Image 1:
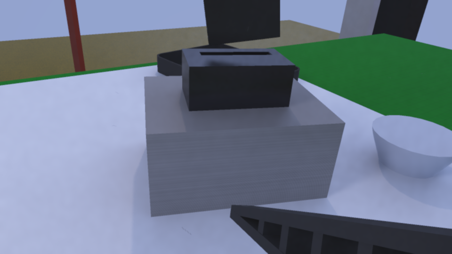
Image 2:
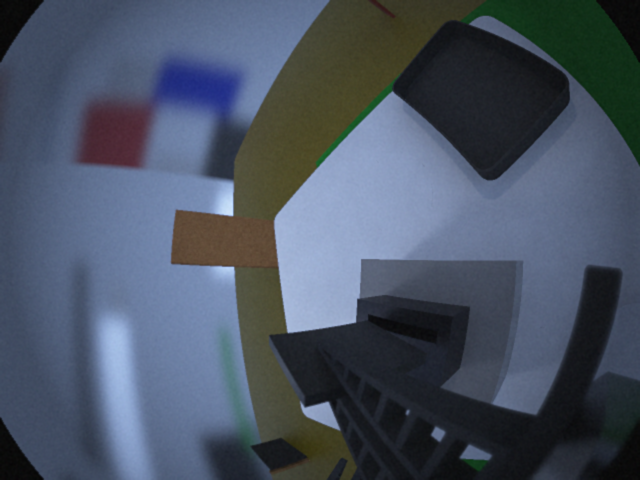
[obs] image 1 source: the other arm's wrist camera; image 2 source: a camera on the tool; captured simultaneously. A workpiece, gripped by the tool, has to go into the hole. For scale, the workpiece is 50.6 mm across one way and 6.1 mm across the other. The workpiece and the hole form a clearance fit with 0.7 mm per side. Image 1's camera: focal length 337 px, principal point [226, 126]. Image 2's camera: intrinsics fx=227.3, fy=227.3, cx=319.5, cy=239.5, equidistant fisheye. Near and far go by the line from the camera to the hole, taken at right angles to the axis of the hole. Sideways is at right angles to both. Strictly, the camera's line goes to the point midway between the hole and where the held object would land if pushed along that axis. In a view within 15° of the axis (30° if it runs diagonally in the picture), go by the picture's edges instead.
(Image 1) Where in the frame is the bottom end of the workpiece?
[244, 40]
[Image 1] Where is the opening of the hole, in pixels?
[236, 53]
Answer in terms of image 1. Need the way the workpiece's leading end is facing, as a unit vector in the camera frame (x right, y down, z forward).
[0.09, 0.84, 0.53]
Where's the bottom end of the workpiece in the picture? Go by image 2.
[393, 339]
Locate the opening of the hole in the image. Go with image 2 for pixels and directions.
[399, 328]
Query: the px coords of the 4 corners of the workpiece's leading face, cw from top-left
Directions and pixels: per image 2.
[367, 320], [427, 353], [425, 363], [366, 328]
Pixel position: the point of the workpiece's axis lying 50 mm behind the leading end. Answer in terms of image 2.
[311, 360]
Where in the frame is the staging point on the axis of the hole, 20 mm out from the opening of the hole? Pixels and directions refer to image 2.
[377, 335]
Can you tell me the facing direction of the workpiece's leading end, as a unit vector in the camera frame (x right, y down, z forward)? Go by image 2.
[0.90, 0.03, 0.43]
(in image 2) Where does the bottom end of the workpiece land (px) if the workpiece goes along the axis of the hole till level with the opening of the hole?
[403, 335]
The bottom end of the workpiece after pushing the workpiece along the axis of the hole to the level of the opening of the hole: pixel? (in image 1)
[242, 54]
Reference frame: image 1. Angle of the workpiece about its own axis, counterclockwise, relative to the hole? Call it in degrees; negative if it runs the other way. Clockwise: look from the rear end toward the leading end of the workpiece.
-6.8
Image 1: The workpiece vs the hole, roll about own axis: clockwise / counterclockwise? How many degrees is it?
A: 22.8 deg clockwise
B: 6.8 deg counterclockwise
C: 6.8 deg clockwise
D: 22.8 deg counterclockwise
C
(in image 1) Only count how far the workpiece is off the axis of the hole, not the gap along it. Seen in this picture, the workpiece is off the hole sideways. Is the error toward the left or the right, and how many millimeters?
Toward the right, 4.8 mm
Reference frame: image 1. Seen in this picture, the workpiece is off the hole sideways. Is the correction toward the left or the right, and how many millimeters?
Toward the left, 4.8 mm
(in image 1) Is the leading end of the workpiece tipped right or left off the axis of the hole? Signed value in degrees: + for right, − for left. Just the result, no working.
+8.0
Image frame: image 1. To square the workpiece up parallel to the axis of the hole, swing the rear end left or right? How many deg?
right, 8.0 deg
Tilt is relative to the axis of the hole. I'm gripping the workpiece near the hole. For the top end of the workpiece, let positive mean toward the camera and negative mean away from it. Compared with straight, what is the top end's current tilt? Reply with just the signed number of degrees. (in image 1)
4.8
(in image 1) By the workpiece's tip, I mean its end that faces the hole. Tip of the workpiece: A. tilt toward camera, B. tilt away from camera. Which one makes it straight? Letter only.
A
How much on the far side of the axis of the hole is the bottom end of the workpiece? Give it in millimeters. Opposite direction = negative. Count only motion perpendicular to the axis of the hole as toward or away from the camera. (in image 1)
-2.4
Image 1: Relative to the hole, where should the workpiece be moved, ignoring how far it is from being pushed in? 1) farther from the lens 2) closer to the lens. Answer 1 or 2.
1
